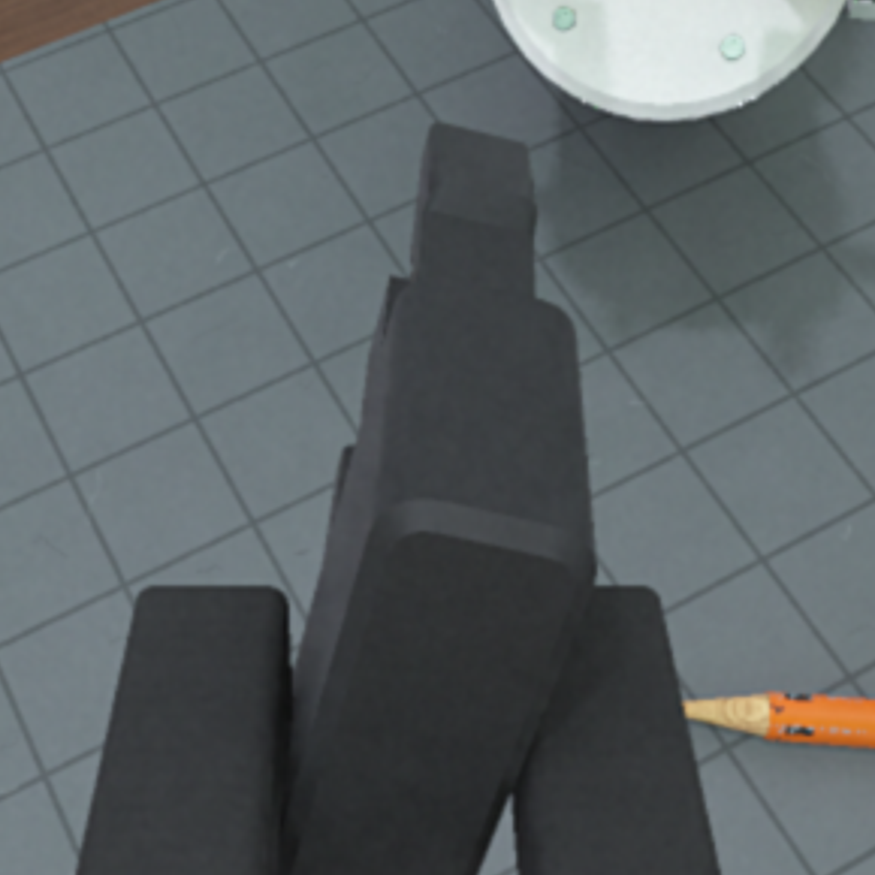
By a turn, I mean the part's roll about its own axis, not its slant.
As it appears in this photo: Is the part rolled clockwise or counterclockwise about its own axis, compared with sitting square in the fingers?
Clockwise

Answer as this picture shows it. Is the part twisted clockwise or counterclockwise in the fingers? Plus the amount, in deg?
14° clockwise

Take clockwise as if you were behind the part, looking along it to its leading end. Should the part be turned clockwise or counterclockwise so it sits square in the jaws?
Counterclockwise
